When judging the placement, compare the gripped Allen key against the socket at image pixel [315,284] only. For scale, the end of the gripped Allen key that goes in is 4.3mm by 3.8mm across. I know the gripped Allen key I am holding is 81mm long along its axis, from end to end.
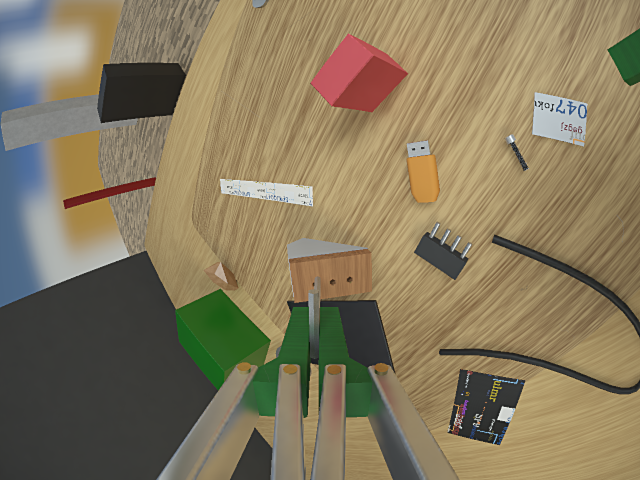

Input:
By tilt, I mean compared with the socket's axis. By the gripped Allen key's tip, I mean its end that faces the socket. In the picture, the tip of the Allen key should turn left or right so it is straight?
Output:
left
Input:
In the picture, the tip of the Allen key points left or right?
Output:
right
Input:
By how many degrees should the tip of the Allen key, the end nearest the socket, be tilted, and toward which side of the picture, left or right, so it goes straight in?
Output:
7° to the left
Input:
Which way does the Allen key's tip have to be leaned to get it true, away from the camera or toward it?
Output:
Toward
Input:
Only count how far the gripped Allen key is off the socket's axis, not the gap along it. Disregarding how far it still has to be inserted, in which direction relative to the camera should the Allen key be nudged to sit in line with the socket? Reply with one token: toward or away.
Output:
away
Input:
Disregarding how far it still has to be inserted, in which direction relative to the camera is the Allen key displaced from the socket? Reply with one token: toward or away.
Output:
toward
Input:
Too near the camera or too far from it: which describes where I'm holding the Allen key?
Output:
Too near the camera.
